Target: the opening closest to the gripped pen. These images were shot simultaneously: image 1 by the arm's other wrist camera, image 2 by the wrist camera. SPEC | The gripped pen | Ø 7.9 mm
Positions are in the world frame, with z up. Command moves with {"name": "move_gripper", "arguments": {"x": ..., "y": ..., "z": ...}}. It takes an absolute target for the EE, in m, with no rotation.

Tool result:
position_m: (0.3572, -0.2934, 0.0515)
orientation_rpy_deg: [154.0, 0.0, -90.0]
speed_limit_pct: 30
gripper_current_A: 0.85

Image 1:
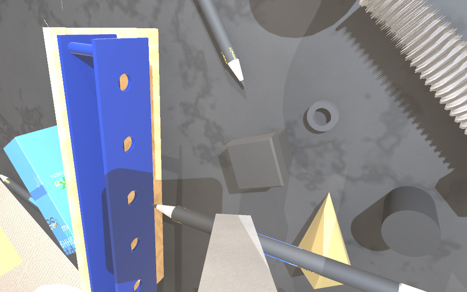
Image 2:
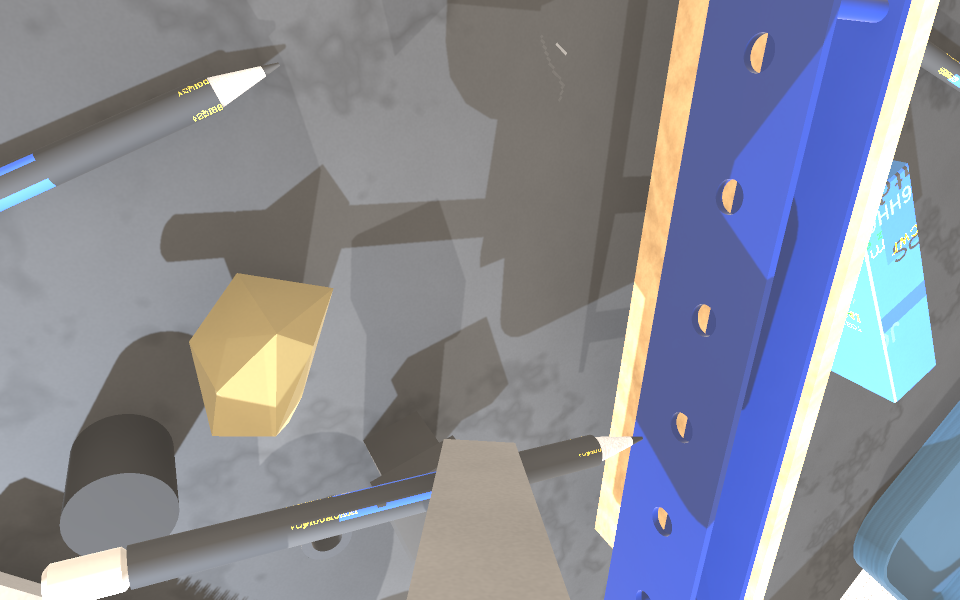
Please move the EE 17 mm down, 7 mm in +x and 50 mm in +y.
{"name": "move_gripper", "arguments": {"x": 0.3642, "y": -0.2434, "z": 0.0345}}
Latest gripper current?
0.85 A
